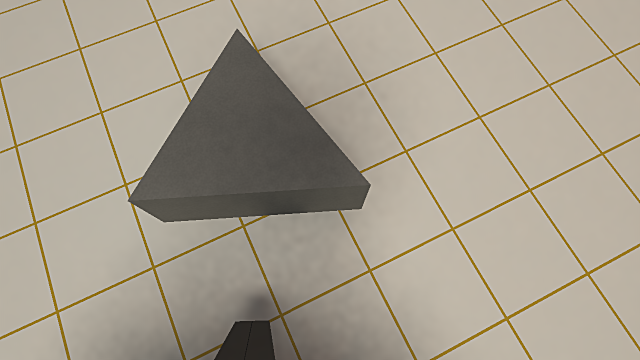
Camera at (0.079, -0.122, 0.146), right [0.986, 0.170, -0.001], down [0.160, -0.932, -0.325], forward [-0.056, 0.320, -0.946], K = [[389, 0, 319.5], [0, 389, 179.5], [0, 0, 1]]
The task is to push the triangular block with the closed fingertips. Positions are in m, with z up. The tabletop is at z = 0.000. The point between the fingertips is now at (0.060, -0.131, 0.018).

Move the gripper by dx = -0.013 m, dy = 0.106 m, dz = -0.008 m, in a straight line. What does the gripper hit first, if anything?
The triangular block

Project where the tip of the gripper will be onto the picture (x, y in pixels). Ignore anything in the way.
(283, 56)

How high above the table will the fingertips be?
0.010 m

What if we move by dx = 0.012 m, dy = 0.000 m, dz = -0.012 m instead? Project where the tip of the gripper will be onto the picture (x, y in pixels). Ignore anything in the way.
(294, 338)

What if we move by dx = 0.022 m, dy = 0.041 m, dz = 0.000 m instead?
(345, 216)

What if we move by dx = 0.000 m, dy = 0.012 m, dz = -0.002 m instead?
(264, 294)

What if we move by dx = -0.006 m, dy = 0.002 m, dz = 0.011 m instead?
(229, 323)

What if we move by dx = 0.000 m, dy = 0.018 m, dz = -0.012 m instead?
(271, 277)
